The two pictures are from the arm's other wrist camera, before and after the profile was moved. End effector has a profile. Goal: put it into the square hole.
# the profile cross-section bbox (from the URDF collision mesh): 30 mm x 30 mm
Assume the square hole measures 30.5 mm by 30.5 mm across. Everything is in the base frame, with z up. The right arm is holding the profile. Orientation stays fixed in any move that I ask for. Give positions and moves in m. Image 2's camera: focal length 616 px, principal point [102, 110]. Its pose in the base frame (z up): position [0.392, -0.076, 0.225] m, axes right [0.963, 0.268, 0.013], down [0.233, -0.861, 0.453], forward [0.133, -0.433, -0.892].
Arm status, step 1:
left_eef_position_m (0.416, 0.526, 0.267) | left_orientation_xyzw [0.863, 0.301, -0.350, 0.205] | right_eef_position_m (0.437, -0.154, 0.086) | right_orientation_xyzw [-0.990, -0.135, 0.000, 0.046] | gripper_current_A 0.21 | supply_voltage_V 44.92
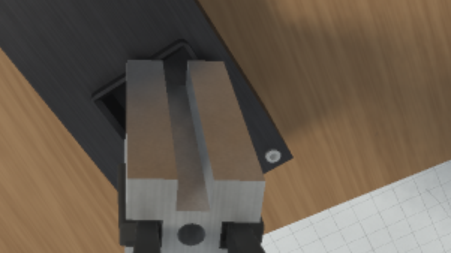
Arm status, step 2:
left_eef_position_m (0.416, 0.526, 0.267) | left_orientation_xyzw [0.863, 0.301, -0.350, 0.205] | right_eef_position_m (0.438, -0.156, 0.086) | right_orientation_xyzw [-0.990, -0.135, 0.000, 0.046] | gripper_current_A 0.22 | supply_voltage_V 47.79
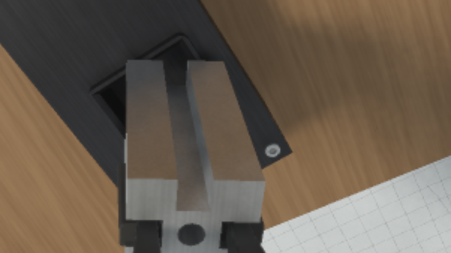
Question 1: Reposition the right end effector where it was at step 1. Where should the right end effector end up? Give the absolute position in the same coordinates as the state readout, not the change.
(0.437, -0.154, 0.086)
